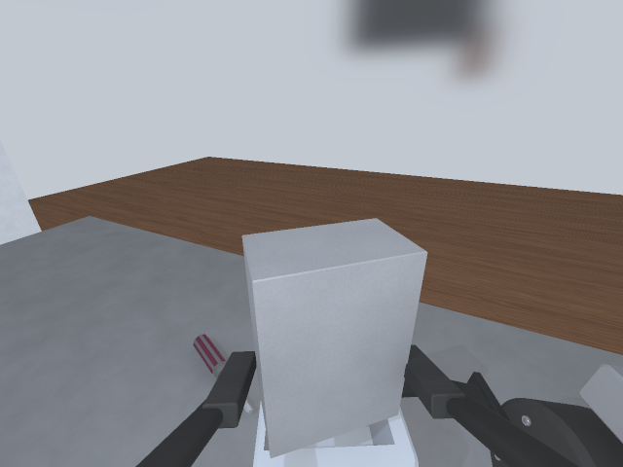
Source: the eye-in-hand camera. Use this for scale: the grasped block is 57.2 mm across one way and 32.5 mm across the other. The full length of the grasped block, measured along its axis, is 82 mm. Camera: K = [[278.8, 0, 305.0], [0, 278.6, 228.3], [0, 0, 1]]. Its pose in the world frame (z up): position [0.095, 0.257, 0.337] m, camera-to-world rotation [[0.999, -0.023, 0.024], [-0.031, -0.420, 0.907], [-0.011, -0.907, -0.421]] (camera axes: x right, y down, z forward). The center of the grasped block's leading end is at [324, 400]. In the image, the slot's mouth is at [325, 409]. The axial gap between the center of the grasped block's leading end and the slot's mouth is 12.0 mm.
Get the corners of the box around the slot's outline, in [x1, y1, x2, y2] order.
[263, 376, 394, 450]

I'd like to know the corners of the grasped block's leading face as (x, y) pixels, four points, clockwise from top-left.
[258, 386], [363, 358], [398, 415], [270, 459]

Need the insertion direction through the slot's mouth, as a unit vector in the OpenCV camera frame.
[0.02, 0.91, 0.42]

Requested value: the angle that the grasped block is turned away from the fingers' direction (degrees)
67°

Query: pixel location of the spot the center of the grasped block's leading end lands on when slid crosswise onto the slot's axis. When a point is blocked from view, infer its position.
[326, 393]

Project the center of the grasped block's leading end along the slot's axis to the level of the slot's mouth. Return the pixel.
[324, 416]

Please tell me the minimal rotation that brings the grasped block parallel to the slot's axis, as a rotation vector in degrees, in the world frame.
[2, 0, 0]

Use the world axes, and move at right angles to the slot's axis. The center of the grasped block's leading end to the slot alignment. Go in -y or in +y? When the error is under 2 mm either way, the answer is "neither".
+y

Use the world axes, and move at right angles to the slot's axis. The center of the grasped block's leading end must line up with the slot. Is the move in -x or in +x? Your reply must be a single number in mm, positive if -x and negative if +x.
-1.1

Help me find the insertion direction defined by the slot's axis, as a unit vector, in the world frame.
[0.01, 0.00, -1.00]

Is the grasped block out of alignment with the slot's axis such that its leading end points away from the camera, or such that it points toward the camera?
Toward

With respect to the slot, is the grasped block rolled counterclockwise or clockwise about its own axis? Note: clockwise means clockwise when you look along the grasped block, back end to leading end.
Counterclockwise

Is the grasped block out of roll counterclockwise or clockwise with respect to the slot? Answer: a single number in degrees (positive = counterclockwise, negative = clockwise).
15

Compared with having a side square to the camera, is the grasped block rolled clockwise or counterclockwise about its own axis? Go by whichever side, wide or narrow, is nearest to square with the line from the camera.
Counterclockwise

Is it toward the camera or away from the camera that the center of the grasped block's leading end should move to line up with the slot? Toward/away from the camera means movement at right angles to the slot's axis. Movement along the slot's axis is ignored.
Away

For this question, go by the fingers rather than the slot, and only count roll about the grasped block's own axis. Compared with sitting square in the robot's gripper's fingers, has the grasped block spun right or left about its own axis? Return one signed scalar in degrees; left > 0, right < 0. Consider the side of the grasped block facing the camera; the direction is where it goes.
-15

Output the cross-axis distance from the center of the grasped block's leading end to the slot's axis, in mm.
3.5 mm
